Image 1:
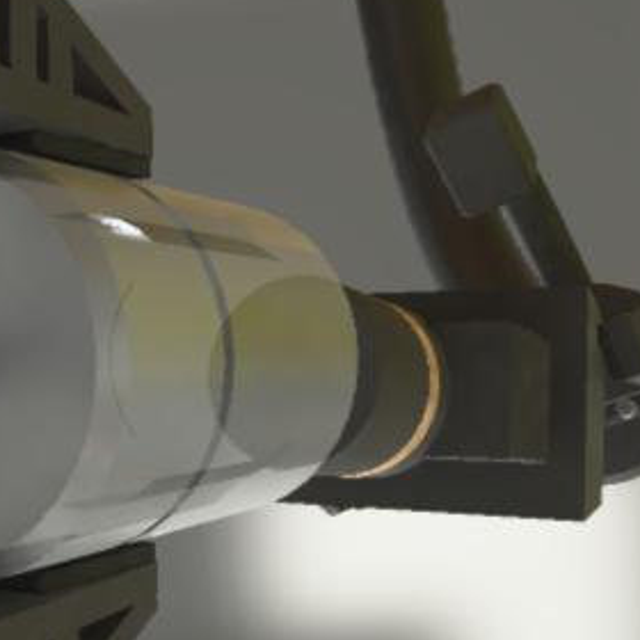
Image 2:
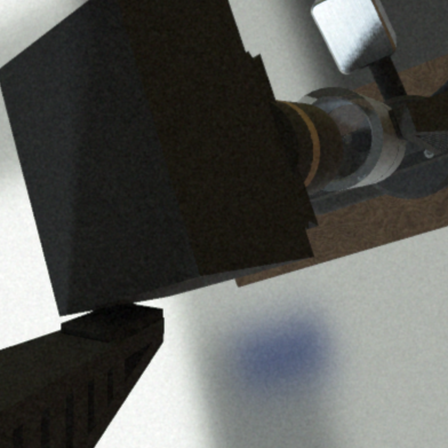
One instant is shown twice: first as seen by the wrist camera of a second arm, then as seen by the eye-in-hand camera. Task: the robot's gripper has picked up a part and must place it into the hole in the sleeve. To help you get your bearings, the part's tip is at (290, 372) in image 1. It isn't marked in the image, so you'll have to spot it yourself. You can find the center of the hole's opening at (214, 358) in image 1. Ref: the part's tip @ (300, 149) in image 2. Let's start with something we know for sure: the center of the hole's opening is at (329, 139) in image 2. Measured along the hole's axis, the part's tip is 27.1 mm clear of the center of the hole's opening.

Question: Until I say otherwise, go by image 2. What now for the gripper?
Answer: Swing the part's rear end 2.0° toward the top of the picture and 6.2° nearer to the camera, pivoting on its tip. Move the part 0.0038 m toward the top of the picture and 0.0007 m nearer to the camera. Then push it straight in.
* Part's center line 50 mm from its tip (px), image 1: (414, 399)
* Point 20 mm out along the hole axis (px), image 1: (289, 357)
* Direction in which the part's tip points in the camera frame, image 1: [-0.49, -0.10, -0.87]
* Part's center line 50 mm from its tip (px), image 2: (205, 153)
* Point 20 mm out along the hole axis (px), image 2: (311, 137)
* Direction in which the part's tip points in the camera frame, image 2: [0.59, -0.05, 0.81]
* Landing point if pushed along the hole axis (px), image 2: (326, 150)
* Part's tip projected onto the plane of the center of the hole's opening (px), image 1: (191, 377)
